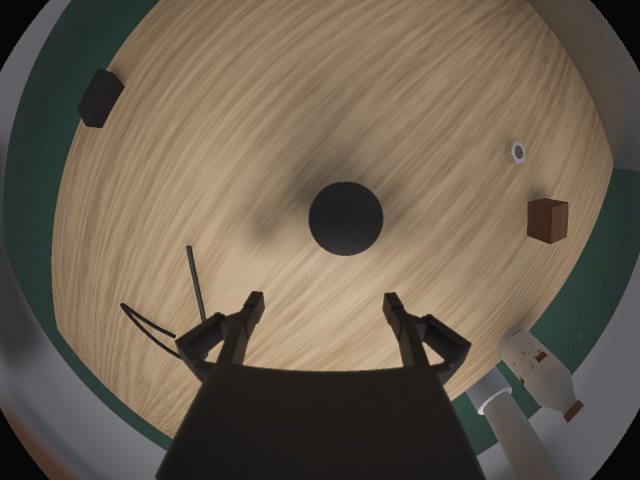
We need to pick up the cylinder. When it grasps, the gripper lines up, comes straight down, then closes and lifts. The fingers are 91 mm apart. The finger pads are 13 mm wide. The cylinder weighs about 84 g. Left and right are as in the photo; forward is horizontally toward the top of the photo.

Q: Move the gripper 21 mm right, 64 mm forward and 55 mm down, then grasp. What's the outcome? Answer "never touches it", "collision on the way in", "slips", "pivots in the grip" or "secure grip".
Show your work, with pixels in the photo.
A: Open fingertips: [297, 208] and [395, 209]
Their height above the table: 9 mm
Way in: clear.
The fingers overlap it by 22 mm from their tips.
Width at the pads: 61 mm
Once gripped, the pads press on it head-on.
Weight: about 84 g
Center of mass: [344, 216], 7 mm horizontally from the middle of where it's gripped
The pads can hold that.
Answer: secure grip
